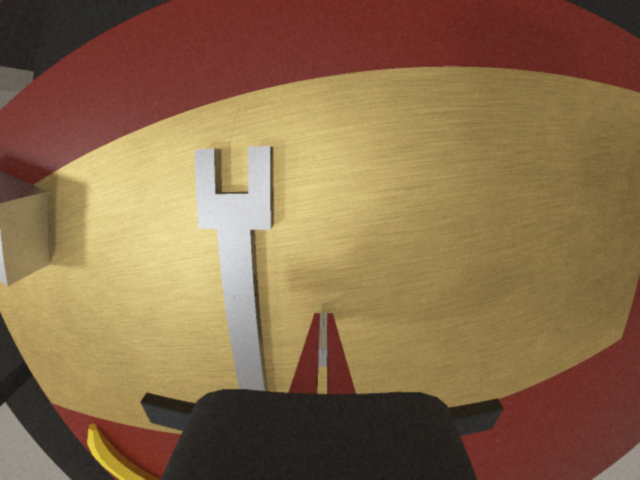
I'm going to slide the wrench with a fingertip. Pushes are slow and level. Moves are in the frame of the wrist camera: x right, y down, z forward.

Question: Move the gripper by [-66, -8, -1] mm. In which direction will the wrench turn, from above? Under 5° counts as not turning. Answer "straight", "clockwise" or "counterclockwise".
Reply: counterclockwise
